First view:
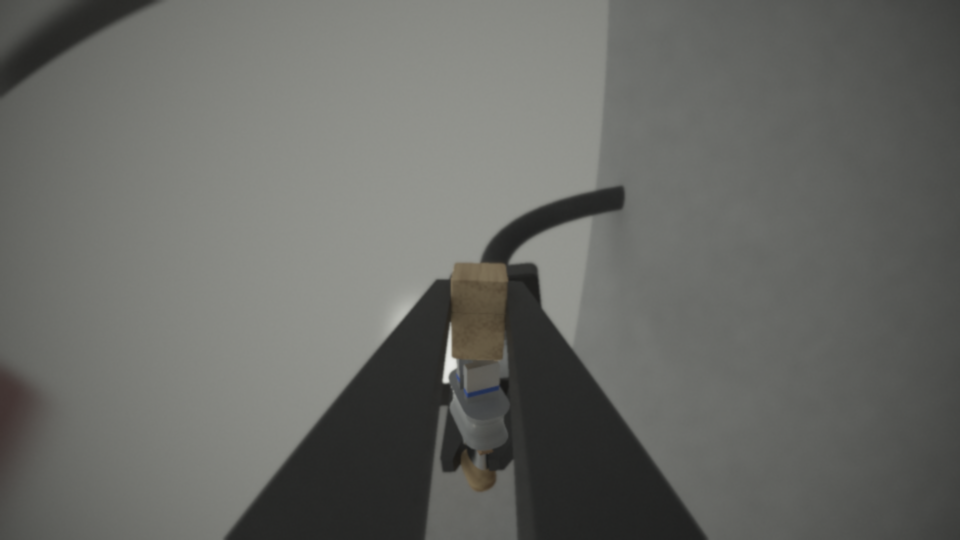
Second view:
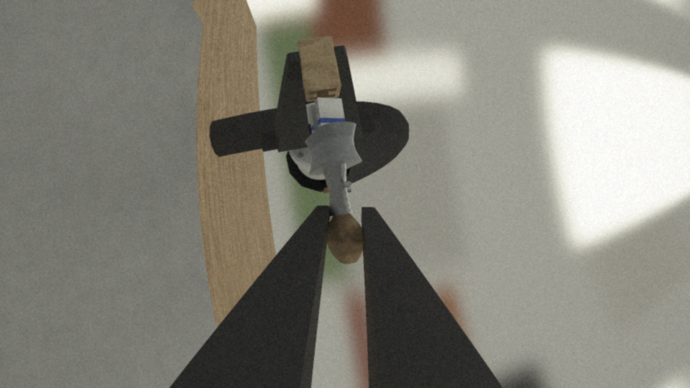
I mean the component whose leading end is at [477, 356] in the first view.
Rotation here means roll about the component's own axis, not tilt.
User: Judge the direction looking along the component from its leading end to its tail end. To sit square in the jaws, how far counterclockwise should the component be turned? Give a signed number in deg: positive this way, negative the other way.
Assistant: -26
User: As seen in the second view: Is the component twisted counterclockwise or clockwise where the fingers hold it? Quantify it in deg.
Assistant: Clockwise, 26°
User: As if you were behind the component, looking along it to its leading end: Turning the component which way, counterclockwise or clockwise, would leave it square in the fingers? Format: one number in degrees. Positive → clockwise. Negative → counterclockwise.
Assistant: -26
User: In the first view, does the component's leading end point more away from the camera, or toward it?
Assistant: Toward
